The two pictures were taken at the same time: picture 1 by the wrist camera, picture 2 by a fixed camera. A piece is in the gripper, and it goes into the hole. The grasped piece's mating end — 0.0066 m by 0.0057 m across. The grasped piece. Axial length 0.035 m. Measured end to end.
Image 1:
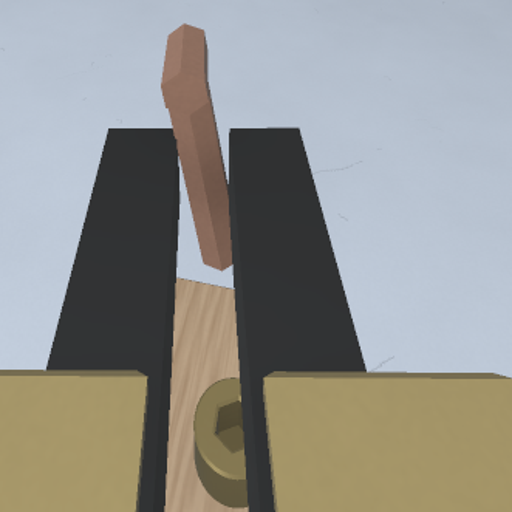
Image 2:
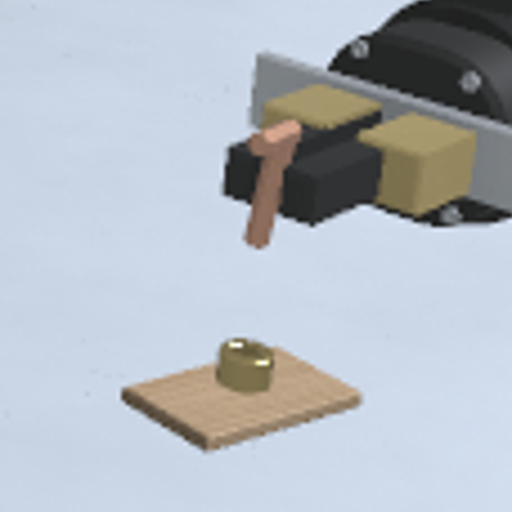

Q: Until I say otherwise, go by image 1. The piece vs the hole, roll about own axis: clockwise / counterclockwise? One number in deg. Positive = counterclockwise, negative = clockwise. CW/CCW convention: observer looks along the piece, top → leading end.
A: 12
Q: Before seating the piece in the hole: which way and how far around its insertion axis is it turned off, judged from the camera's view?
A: counterclockwise 12°
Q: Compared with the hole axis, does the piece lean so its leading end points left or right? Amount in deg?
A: right, 9 deg
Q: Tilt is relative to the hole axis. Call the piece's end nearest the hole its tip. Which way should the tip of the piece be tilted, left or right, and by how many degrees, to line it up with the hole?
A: Left, 9 degrees
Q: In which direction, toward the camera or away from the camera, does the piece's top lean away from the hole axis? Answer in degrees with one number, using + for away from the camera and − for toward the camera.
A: 1
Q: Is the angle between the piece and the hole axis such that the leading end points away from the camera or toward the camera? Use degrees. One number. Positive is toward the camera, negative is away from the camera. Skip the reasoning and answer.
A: 1
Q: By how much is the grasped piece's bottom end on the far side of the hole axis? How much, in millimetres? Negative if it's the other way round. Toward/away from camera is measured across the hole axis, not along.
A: 5.9
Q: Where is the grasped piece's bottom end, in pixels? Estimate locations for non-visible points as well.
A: [221, 254]
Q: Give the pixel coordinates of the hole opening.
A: [235, 423]
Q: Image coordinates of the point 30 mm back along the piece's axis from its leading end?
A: [187, 90]
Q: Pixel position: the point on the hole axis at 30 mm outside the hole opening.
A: [239, 302]
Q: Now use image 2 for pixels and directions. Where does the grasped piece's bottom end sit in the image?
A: [255, 243]
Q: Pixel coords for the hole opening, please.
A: [247, 350]
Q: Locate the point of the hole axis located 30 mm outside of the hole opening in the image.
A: [260, 242]
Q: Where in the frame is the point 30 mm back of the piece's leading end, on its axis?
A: [282, 139]
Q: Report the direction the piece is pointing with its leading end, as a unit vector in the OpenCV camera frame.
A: [-0.18, 0.91, 0.38]
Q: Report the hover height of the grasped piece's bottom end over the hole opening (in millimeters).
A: 32.2 mm
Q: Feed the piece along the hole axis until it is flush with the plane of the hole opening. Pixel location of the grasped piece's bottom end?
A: [241, 359]
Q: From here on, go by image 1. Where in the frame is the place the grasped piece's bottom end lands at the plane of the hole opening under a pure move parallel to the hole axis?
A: [220, 382]
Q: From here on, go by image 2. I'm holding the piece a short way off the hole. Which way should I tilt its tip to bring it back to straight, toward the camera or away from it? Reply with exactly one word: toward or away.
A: toward
